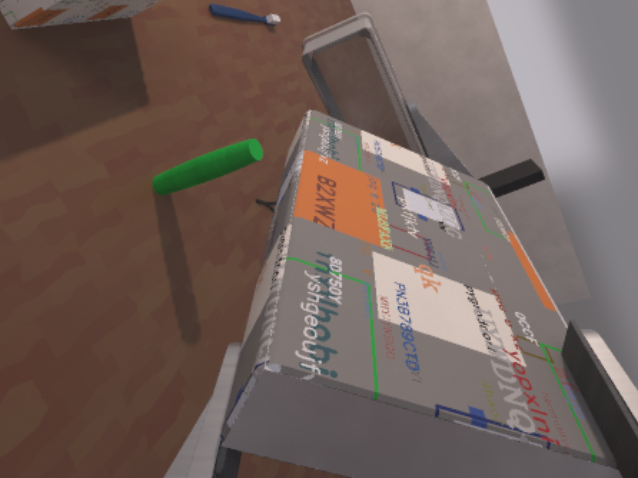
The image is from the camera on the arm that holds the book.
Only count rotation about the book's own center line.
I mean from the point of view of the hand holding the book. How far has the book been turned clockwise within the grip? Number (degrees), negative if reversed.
26

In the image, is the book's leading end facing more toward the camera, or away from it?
Away

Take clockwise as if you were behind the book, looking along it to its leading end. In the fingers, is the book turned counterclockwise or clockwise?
Clockwise

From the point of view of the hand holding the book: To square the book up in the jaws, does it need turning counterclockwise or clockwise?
Counterclockwise

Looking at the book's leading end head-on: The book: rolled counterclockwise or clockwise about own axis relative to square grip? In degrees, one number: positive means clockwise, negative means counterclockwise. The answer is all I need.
-26
